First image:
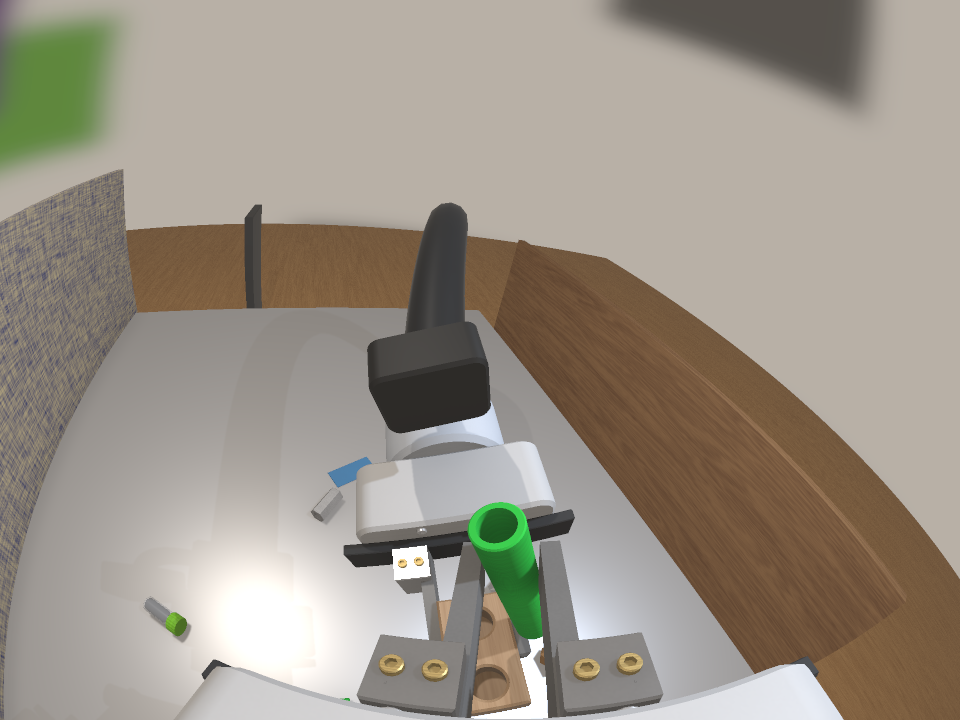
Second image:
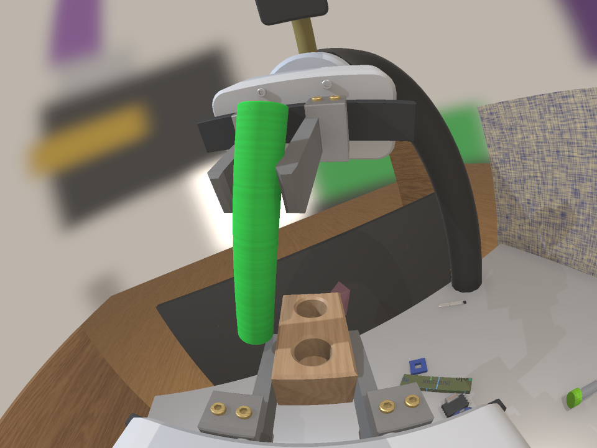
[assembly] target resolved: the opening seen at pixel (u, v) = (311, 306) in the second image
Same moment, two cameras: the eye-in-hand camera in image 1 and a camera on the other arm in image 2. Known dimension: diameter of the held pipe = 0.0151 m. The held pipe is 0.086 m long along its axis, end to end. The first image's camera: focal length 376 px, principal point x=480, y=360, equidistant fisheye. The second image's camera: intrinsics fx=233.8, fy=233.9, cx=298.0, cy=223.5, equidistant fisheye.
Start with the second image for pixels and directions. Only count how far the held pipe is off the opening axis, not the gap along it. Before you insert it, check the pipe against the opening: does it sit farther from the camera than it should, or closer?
Closer
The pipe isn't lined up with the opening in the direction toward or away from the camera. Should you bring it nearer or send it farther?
Farther
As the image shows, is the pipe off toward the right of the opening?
No
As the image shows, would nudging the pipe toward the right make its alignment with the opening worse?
No
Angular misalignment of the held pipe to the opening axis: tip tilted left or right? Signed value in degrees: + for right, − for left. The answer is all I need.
-8.4
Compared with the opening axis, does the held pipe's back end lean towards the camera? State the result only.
yes
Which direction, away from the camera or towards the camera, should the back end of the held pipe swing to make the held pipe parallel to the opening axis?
away
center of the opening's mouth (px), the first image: x=487, y=683
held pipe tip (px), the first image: x=532, y=623
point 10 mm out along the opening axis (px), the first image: x=486, y=679
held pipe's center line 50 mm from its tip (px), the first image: x=516, y=580
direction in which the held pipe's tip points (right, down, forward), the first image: [0.21, 0.83, 0.52]
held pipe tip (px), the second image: x=255, y=331
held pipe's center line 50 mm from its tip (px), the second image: x=256, y=219
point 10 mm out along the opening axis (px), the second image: x=310, y=290
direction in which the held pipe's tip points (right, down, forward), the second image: [-0.09, 0.94, 0.33]
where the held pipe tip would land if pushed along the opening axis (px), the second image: x=257, y=337
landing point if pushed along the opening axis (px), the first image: x=532, y=626
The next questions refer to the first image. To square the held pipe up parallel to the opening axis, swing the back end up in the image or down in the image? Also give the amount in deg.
down, 0.6°
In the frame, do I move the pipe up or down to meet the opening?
down
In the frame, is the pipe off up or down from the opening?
up
